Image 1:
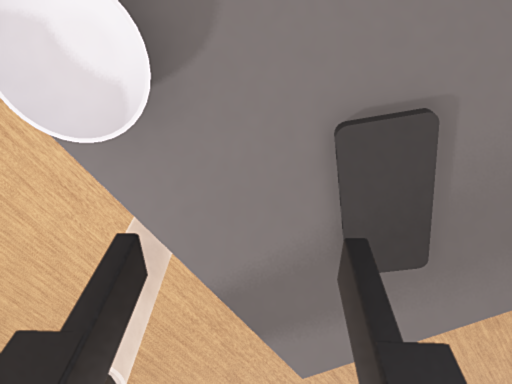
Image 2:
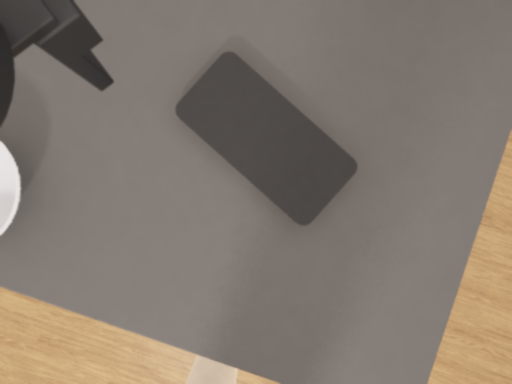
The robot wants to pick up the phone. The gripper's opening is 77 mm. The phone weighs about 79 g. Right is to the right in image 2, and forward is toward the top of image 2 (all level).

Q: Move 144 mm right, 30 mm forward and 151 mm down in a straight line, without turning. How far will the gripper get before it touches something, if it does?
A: About 196 mm
